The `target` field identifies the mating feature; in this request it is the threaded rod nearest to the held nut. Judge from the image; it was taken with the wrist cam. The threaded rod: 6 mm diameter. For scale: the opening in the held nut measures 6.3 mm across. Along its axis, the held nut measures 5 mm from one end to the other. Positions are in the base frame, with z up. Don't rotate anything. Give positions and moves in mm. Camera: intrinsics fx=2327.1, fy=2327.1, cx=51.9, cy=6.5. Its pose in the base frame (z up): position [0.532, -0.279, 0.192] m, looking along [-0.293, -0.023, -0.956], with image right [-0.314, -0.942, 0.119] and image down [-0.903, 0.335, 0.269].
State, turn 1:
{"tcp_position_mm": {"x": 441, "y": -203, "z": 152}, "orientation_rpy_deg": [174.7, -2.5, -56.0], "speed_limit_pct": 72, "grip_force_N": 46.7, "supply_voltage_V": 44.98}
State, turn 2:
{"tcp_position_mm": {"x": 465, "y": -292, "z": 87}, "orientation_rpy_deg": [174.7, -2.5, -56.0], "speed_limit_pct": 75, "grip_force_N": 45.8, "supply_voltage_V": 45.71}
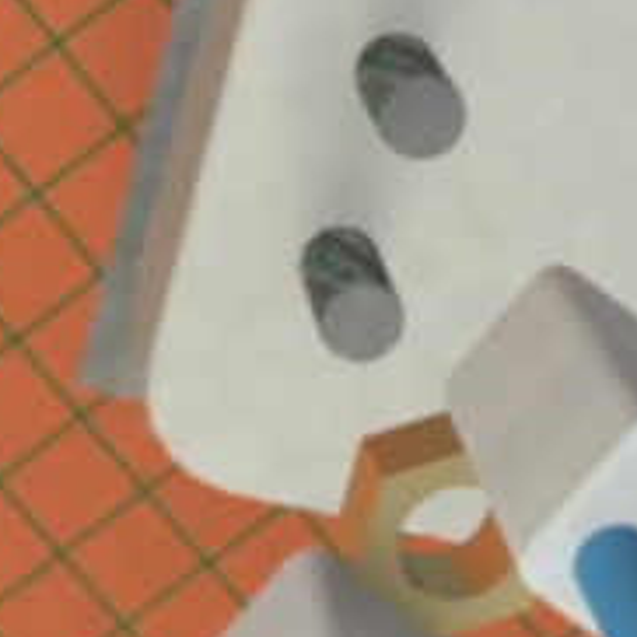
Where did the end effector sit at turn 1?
{"x": 441, "y": -203, "z": 152}
